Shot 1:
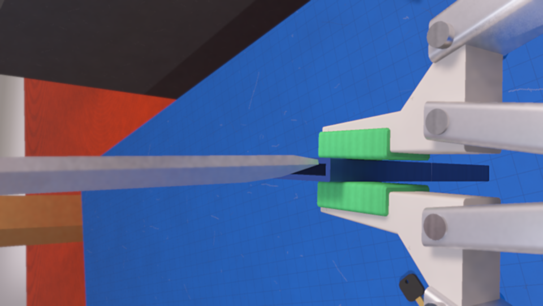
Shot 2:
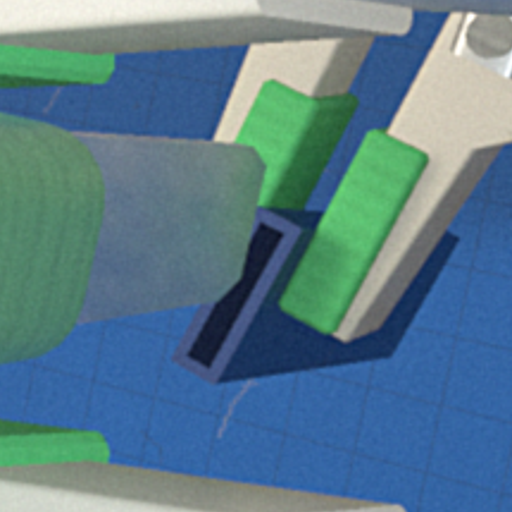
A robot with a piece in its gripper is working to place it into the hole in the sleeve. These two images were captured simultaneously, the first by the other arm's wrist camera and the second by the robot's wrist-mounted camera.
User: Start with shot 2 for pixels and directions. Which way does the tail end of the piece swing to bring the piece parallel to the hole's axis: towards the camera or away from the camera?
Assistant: away
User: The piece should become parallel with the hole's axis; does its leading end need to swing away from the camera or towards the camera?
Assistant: towards
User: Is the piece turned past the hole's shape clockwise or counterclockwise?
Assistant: counterclockwise
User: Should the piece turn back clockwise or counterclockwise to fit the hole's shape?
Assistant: clockwise
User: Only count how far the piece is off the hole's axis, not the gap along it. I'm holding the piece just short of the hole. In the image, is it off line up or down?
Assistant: up
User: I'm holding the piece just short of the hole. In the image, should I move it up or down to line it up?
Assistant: down
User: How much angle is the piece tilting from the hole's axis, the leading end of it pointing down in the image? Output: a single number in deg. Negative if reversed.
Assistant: -1.8
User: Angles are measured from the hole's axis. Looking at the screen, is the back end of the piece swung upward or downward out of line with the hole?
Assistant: downward
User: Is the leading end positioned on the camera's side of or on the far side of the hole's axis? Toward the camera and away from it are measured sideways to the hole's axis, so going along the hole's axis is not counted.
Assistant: camera's side
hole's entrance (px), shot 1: (299,168)
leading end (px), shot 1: (298,168)
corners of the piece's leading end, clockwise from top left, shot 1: (280,172), (317,159), (318,164), (281,176)
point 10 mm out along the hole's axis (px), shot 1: (266,168)
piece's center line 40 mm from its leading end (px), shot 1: (98,174)
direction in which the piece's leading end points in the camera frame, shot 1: [0.77, 0.01, 0.64]
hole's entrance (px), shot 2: (234,295)
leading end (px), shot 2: (249,220)
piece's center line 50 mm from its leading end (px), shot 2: (74,229)
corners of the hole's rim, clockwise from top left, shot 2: (260,221), (284,233), (209,369), (186,355)
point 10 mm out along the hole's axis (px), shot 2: (203,296)
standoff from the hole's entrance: 8.5 mm
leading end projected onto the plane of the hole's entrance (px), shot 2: (274,222)
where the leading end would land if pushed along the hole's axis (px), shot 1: (327,169)
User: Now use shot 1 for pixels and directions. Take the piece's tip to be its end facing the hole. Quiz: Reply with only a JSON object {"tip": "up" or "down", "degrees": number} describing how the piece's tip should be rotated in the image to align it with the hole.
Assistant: {"tip": "down", "degrees": 2.3}
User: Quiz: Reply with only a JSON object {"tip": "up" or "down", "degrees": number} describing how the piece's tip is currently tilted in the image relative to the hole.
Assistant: {"tip": "up", "degrees": 2.3}
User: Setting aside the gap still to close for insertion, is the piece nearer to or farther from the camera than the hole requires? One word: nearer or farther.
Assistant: nearer
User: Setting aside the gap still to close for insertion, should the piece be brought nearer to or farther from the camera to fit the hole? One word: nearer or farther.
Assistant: farther
